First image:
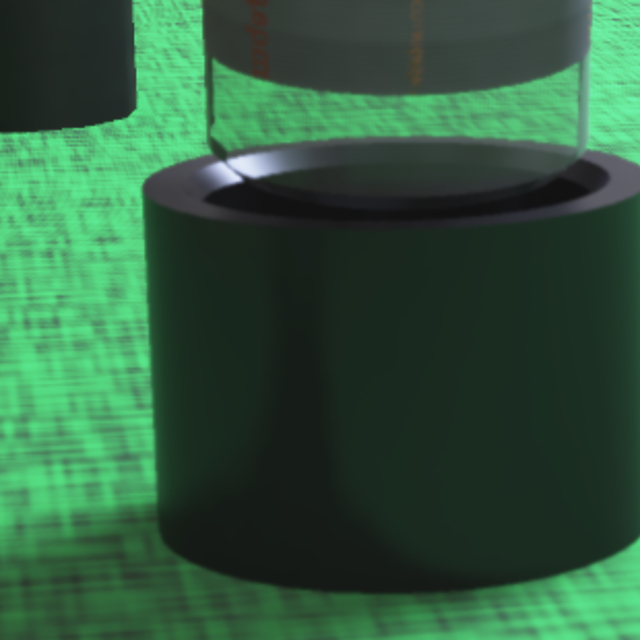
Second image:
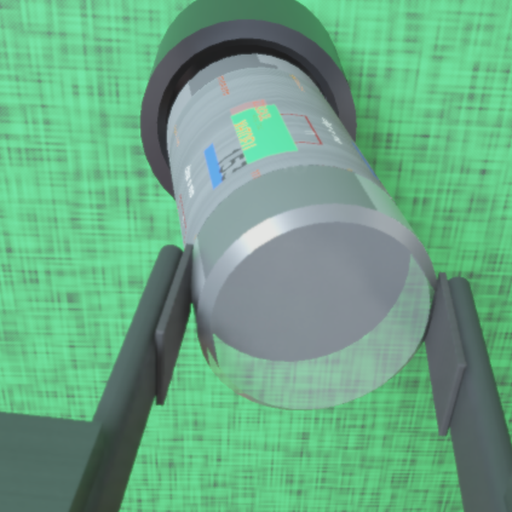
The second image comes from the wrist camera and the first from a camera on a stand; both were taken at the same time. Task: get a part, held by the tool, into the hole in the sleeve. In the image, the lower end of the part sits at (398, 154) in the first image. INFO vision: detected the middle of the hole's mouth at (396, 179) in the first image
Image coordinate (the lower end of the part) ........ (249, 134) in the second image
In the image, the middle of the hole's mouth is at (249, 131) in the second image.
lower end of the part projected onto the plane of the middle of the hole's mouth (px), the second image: (249, 131)
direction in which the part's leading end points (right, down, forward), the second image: [-0.19, -0.56, 0.81]
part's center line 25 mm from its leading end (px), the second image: (265, 176)
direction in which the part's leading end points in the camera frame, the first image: [-0.01, 0.90, 0.43]
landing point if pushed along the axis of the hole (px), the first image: (398, 178)
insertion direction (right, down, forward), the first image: [0.01, 0.95, 0.30]
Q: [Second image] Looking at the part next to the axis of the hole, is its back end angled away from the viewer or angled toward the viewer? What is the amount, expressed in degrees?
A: 0°
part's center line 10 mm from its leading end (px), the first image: (397, 62)
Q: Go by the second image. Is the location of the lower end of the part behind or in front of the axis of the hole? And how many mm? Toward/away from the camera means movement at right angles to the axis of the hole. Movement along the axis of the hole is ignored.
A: 0 mm
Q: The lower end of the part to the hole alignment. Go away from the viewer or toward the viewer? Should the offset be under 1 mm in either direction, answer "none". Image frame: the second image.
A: none
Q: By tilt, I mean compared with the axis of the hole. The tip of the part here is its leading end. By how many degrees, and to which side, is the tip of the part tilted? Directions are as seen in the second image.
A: 8° to the left
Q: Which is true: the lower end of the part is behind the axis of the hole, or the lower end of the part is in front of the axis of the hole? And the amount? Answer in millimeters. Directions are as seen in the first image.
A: 0 mm
